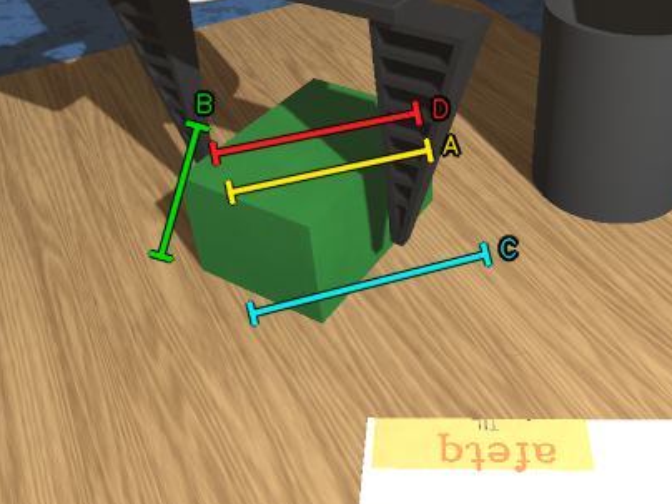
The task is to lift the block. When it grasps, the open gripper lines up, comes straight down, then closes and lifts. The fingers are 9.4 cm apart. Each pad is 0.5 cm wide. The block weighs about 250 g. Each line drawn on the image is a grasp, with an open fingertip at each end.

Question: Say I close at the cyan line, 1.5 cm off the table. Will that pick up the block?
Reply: No
